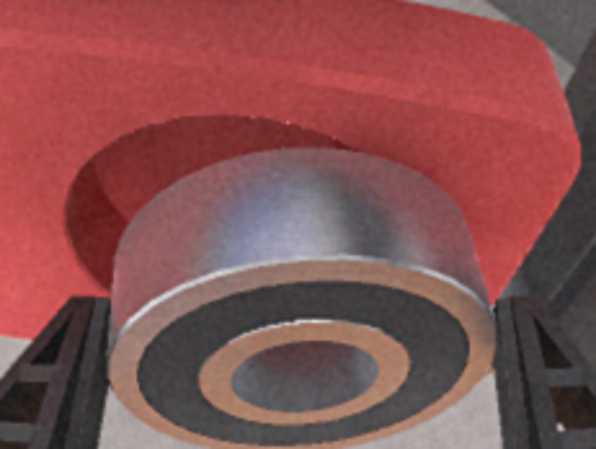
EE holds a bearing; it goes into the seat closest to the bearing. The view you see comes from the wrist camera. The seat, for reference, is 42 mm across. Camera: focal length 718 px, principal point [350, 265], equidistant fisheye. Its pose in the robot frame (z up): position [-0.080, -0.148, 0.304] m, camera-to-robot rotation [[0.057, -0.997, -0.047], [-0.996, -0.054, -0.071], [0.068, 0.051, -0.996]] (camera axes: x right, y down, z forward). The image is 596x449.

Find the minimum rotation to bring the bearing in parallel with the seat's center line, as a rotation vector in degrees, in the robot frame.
[-5, -1, -5]
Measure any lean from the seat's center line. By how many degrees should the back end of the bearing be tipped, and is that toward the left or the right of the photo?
7°, toward the left.
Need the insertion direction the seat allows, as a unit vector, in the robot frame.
[0.77, 0.00, -0.64]
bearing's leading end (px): [295, 279]
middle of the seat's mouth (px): [239, 252]
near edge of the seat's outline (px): [245, 119]
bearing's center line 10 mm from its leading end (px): [302, 354]
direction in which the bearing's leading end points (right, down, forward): [-0.13, -0.79, 0.60]
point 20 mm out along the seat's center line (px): [222, 405]
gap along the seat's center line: 3.6 mm
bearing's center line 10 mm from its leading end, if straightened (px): [290, 354]
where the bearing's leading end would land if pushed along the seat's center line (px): [296, 255]
